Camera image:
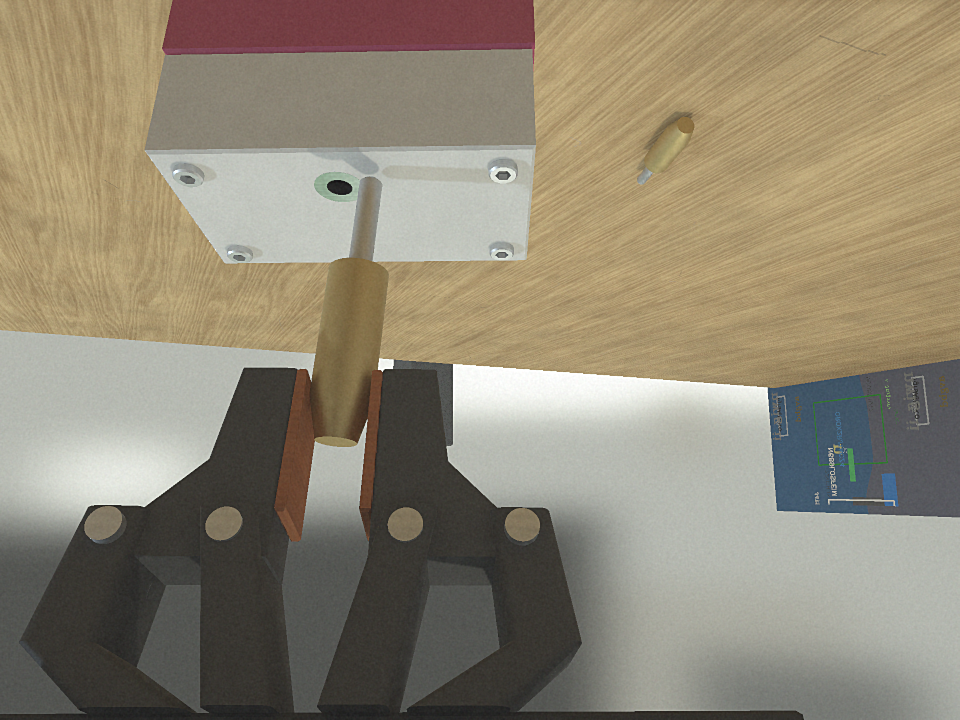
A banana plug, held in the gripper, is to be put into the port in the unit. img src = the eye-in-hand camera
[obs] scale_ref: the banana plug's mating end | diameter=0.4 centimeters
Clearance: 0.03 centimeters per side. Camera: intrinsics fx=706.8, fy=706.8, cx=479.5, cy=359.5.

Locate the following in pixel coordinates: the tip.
[371, 180]
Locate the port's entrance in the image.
[339, 187]
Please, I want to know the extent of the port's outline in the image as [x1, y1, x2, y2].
[326, 179, 352, 194]
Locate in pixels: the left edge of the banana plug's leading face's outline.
[363, 179]
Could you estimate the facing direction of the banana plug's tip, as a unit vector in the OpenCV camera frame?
[0.06, -0.94, 0.35]
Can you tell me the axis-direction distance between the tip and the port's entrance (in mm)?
2
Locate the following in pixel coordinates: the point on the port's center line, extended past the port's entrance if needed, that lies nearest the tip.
[338, 196]
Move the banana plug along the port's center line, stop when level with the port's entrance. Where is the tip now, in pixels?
[372, 171]
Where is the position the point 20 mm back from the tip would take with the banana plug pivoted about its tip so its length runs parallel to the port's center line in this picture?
[364, 281]
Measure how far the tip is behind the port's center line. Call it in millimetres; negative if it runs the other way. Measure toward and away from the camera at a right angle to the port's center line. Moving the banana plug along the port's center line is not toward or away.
-6
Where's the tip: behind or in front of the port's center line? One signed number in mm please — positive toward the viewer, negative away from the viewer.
6
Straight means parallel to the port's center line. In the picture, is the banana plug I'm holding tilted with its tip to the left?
No
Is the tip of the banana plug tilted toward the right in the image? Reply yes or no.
yes
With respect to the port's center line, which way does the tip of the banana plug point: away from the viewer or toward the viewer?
Toward
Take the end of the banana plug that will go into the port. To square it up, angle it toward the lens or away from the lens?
Away from the lens
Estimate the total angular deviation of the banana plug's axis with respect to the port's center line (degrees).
4
